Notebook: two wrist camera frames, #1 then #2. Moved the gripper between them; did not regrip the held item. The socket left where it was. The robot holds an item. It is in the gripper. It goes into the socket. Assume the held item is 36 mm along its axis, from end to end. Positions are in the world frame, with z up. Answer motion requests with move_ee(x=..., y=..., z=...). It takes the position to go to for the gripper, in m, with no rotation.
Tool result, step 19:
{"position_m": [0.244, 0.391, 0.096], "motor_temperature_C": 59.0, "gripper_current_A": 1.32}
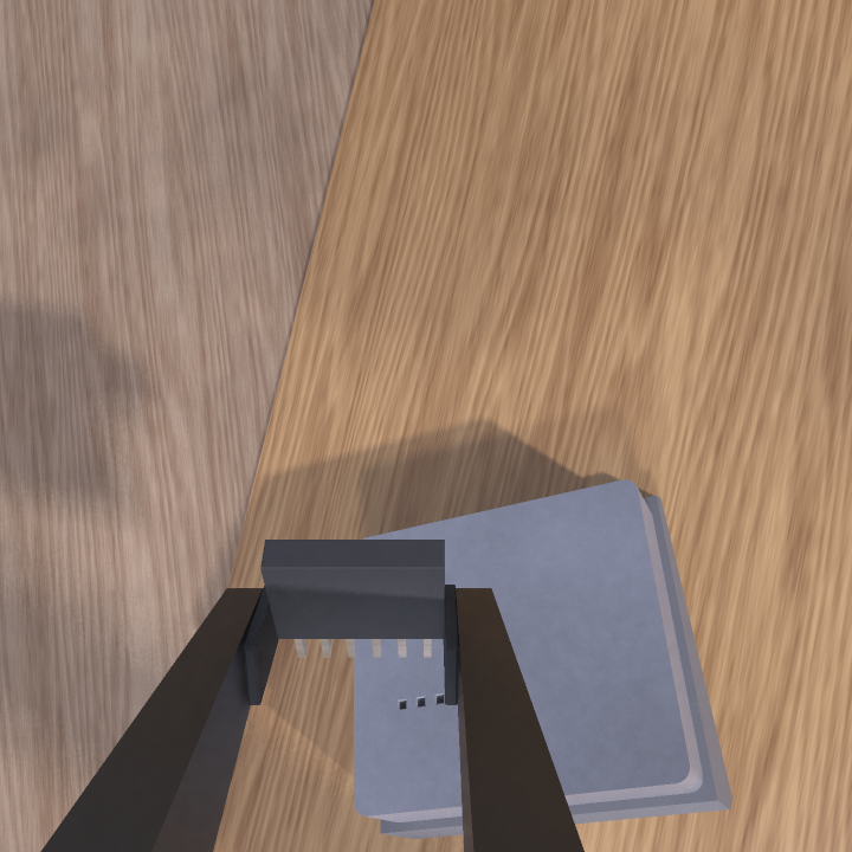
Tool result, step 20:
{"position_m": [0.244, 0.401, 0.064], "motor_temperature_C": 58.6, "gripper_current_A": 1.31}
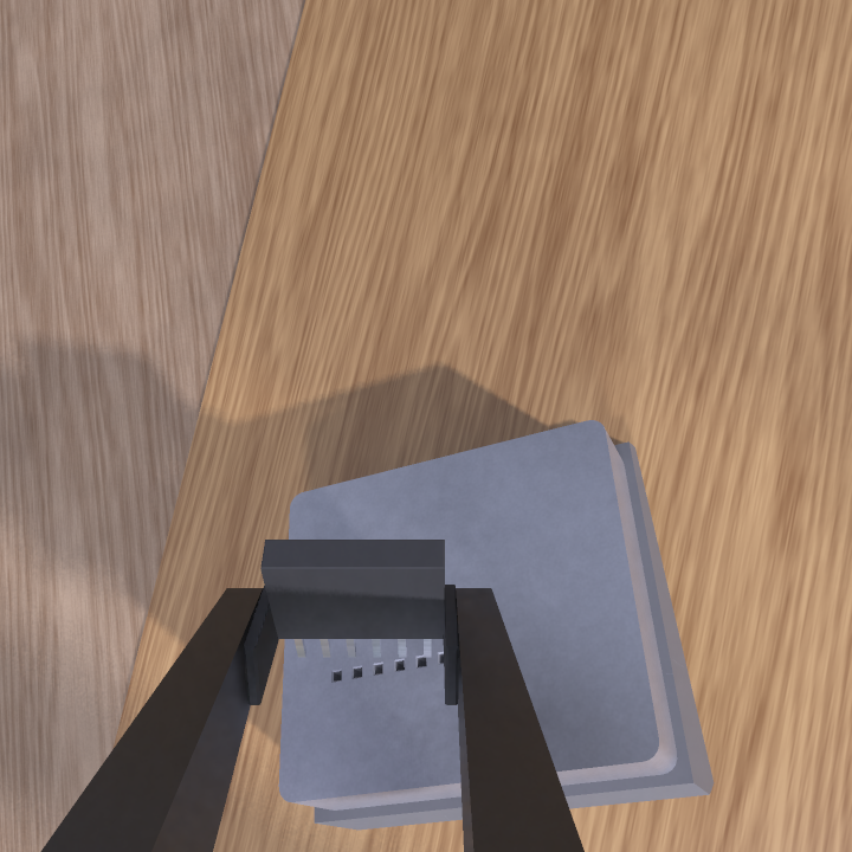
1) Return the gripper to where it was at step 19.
move_ee(x=0.244, y=0.391, z=0.096)

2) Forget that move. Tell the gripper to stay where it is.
move_ee(x=0.244, y=0.401, z=0.064)
